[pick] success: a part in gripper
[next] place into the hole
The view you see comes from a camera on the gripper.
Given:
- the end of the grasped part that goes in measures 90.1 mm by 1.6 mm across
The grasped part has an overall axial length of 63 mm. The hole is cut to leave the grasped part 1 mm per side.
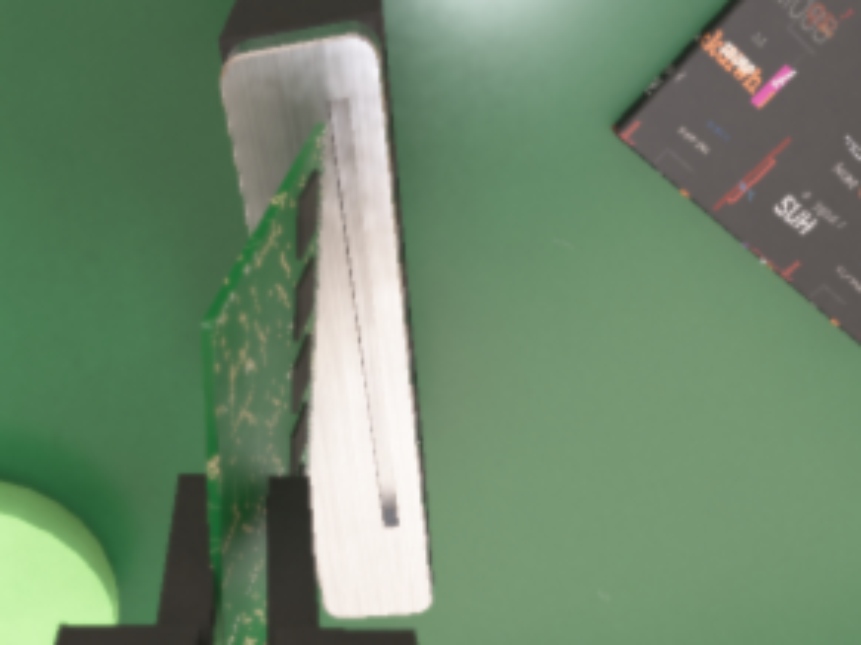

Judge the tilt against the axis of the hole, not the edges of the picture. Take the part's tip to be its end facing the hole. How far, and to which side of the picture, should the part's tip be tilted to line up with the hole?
9° to the left

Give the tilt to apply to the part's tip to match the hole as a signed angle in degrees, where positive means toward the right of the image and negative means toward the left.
-9°

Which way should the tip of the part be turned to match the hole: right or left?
Left

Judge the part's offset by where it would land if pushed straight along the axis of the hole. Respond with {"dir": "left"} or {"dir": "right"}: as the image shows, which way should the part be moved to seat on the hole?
{"dir": "right"}

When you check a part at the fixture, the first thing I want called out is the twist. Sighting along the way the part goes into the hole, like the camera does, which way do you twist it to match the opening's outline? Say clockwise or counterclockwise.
counterclockwise

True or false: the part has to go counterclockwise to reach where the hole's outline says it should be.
True.

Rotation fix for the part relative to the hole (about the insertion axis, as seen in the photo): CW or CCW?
CCW
